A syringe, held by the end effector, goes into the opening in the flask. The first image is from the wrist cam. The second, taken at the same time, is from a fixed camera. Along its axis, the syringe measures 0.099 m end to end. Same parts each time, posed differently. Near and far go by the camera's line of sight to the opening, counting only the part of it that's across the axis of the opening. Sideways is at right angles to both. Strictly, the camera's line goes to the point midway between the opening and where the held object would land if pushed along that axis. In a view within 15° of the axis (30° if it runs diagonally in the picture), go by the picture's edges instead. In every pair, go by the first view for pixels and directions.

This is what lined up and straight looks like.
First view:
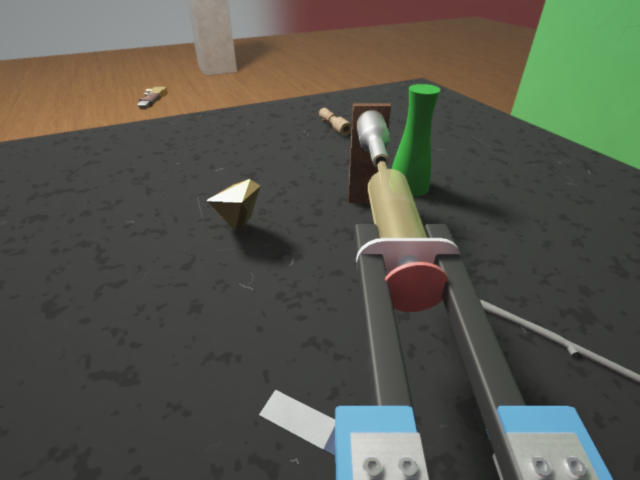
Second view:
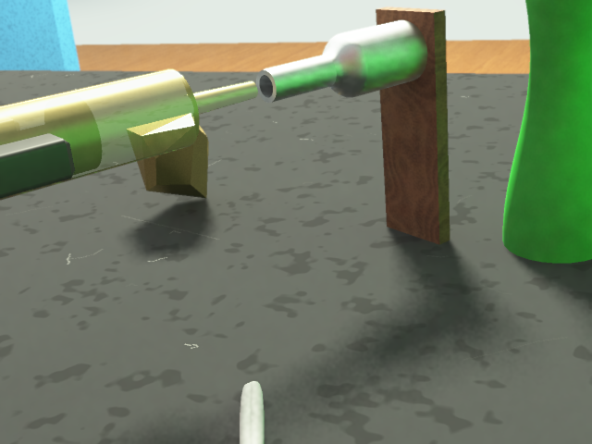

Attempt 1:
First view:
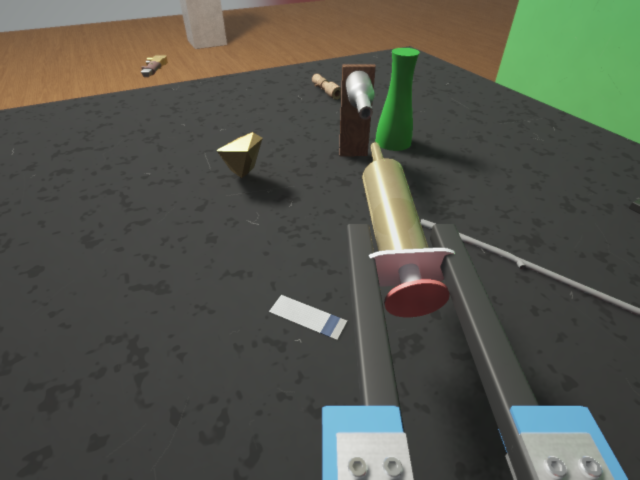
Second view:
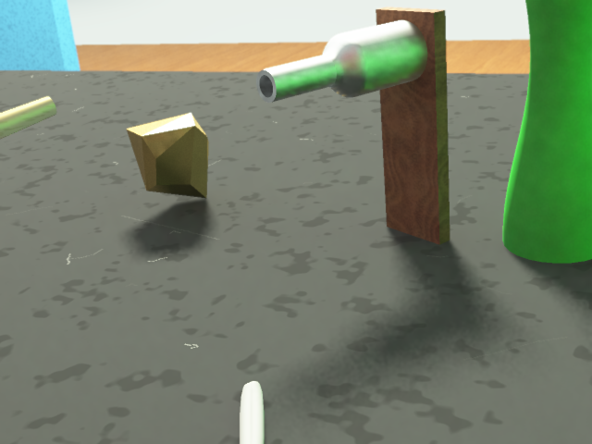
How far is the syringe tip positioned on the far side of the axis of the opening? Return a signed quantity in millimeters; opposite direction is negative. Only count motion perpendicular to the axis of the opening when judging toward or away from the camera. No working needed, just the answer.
-8.1
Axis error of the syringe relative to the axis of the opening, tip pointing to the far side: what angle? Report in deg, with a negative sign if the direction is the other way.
-8

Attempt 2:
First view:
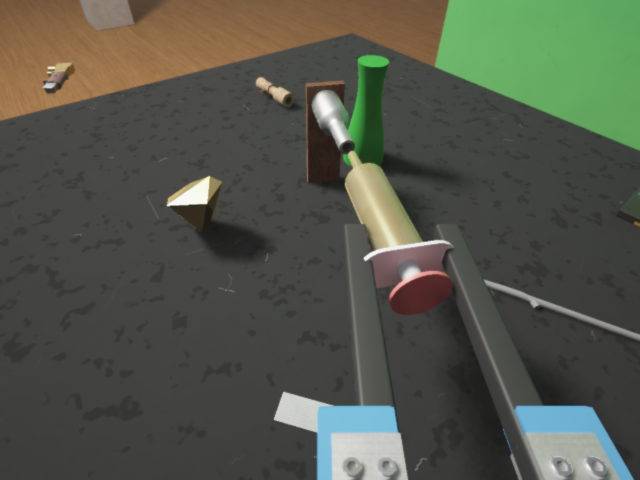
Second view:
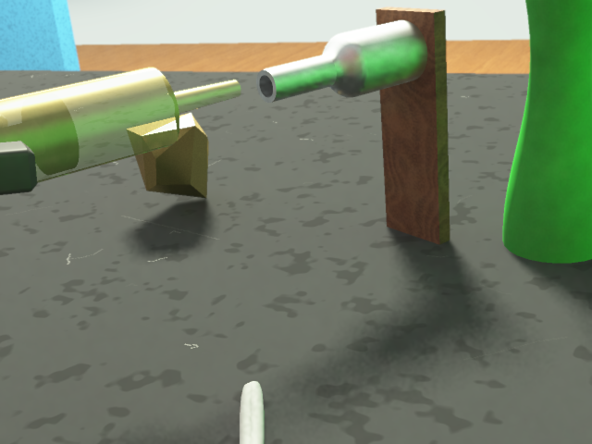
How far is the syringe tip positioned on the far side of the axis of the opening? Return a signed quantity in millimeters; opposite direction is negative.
-1.4
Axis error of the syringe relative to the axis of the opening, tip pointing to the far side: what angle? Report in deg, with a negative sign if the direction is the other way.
0
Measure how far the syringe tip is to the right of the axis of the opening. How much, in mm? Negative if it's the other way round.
0.6

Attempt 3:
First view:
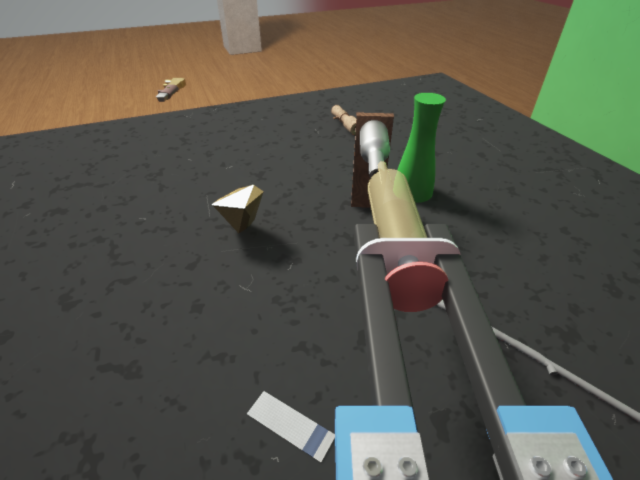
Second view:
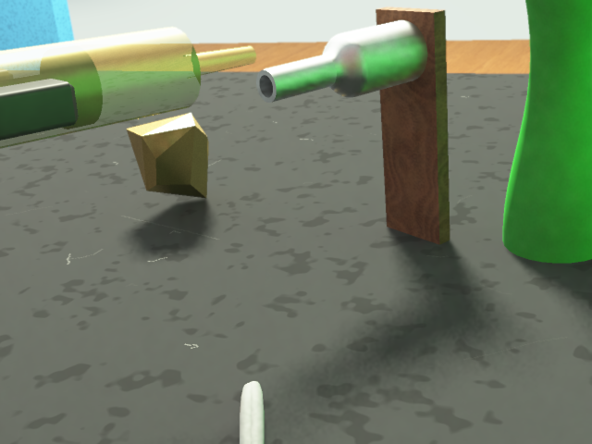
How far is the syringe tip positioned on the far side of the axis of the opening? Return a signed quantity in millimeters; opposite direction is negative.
-9.4
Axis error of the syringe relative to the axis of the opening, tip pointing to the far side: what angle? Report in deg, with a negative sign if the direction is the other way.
2
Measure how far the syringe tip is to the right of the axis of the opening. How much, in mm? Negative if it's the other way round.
3.1
